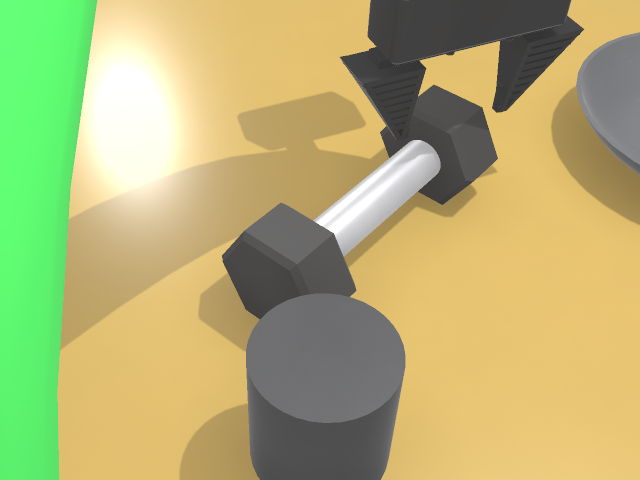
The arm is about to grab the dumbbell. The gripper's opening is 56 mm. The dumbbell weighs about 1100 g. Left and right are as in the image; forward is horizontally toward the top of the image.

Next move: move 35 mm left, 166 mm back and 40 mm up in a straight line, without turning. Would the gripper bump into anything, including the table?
No
